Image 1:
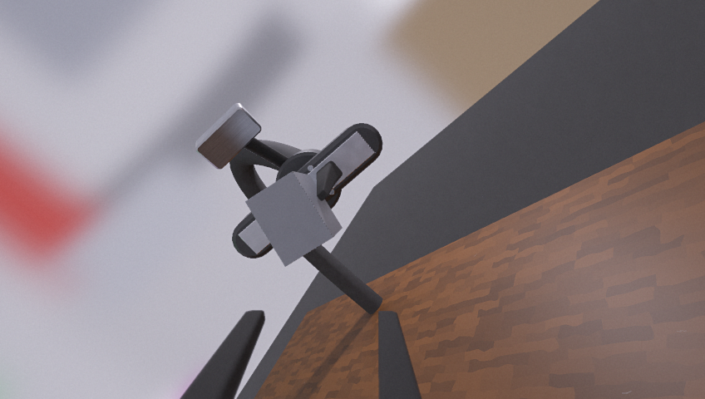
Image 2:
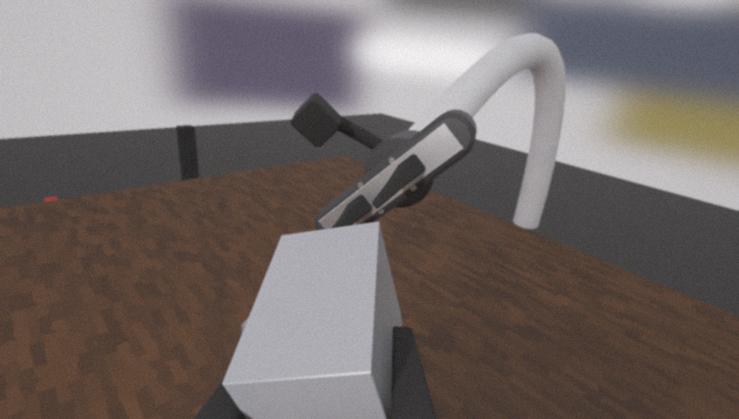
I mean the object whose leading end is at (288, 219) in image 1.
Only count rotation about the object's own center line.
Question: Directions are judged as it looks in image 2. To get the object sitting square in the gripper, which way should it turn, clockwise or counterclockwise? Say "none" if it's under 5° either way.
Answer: Clockwise
